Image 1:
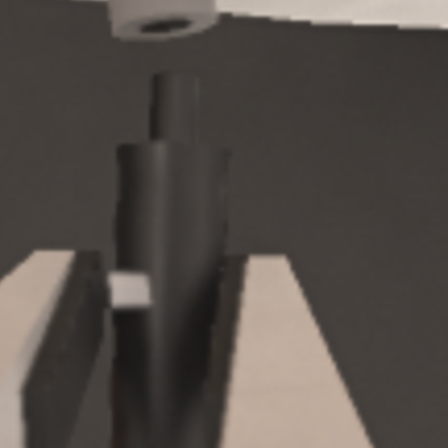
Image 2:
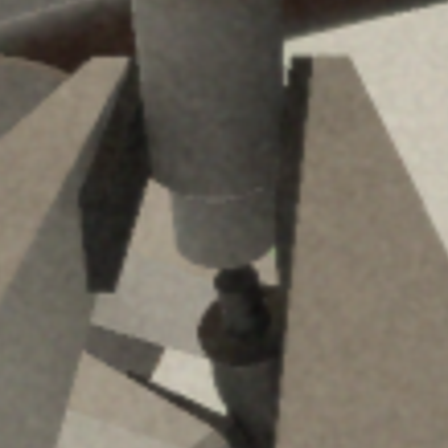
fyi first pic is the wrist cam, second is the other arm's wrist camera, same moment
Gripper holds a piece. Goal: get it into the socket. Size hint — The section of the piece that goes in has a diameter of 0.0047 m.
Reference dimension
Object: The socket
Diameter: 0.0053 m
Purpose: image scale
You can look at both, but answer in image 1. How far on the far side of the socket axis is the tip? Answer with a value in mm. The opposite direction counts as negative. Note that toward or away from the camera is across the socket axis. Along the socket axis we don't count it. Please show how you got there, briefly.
Image 1: tip at [175, 76], socket at [165, 26]
Image 2: tip at [235, 277], socket at [226, 235]
Let g be the gap along the axis, d the offset away from image 1's camera, and s the offset to the right in image 1
s ≈ 0.1 mm
In image 1 it looks 5.0 mm out along the axis: 0.97 g + 0.23 d = 5.0
In image 2 it looks 0.6 mm across the axis (right is positive): 0.63 d - 0.78 s = 0.6
Solving: g = 4.9 mm, d = 1.1 mm
Answer: 1.1

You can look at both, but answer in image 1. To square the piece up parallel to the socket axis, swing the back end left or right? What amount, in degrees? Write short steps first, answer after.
Tip at [175, 76]
30 mm back along its center line: [166, 377]
If it were straight, that would be at [222, 374]
The difference has a component of 55.5 px left
At about 10.21 px/mm, that's 55.5 / 10.21 = 5.4 mm
Its back end leans asin(5.4 / 30) = 10° that way, so its tip points right
Answer: 10° right
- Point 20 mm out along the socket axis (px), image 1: [197, 225]
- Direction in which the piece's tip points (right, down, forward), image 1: [0.03, -1.00, 0.02]
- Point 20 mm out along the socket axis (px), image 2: [238, 378]
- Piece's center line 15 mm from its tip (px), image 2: [263, 368]
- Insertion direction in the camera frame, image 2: [-0.01, -0.86, -0.51]
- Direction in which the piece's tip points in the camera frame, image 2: [-0.14, -0.78, -0.61]
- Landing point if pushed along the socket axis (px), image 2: [232, 240]
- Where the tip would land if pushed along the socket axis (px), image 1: [167, 28]
